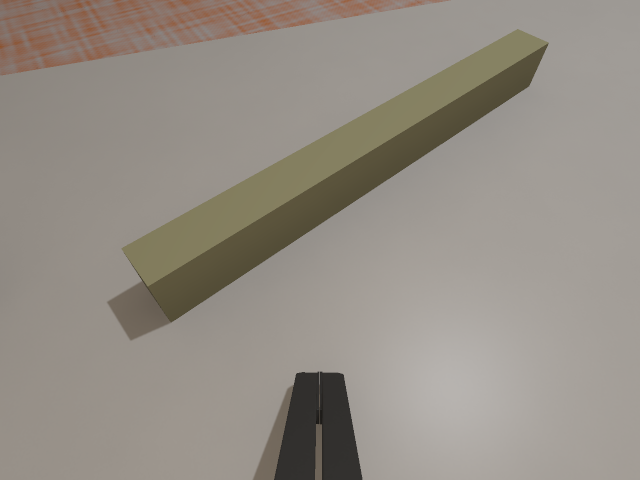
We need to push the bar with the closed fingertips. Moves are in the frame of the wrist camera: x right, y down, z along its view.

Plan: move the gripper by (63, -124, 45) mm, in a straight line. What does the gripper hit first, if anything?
Nothing
